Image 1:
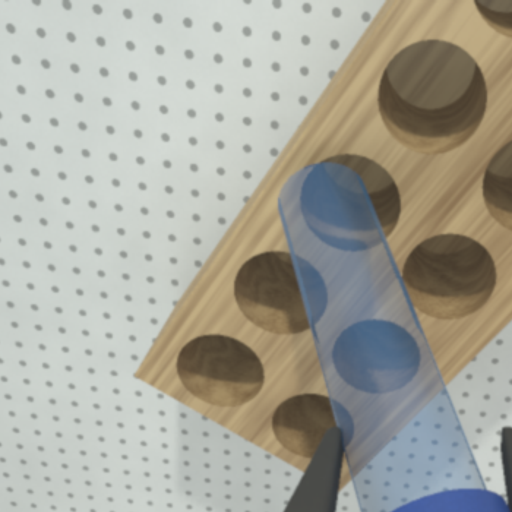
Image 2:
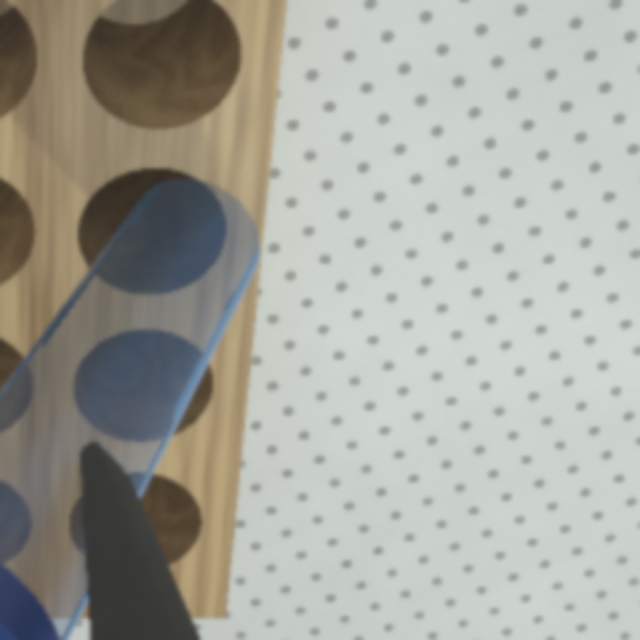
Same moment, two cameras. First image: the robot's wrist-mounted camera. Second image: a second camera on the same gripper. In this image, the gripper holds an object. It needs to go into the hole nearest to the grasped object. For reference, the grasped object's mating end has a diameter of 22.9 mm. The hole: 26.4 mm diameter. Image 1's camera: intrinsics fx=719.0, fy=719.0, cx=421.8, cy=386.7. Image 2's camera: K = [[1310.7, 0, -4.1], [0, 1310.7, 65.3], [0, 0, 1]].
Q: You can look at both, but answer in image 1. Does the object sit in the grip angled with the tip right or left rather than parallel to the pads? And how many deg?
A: left, 17°
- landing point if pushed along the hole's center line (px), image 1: (324, 193)
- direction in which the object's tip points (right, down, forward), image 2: [0.41, -0.34, 0.85]
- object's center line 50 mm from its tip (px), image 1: (369, 340)
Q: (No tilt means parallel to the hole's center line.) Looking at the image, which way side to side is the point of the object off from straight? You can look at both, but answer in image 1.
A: Left
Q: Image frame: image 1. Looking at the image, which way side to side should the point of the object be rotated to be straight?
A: Right
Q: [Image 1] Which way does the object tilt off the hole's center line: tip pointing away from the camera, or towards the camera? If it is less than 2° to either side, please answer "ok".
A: towards
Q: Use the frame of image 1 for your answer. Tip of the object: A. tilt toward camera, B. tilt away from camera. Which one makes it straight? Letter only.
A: B
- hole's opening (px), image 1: (350, 204)
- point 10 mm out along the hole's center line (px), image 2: (157, 264)
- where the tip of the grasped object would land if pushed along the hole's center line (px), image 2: (192, 223)
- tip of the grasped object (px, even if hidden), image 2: (196, 236)
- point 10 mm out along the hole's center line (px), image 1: (347, 218)
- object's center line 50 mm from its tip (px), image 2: (97, 397)
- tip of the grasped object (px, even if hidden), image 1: (322, 199)
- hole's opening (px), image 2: (151, 232)
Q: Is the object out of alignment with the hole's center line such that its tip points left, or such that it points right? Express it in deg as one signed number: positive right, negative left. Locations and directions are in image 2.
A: 22
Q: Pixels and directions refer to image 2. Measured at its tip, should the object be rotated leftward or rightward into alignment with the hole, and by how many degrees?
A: Leftward, 22°
